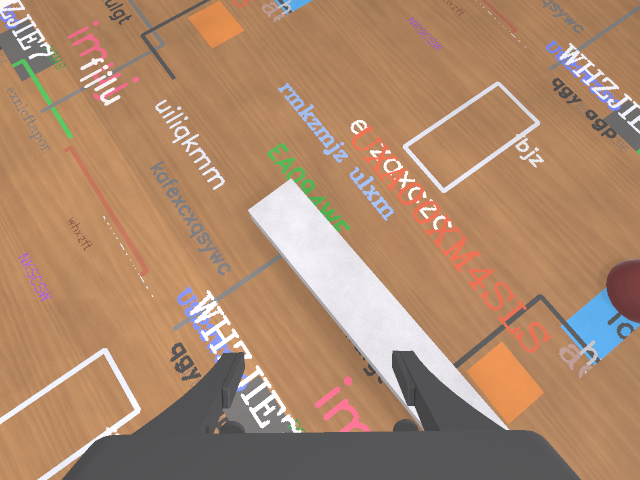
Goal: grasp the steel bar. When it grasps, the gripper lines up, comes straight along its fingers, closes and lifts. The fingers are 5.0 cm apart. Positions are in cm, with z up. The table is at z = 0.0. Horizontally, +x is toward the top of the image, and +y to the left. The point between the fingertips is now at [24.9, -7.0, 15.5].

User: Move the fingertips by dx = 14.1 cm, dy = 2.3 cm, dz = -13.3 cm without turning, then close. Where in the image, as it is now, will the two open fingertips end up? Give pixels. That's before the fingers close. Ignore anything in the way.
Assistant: [255, 164] and [320, 164]

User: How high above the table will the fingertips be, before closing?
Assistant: 2.2 cm

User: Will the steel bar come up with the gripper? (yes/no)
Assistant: no
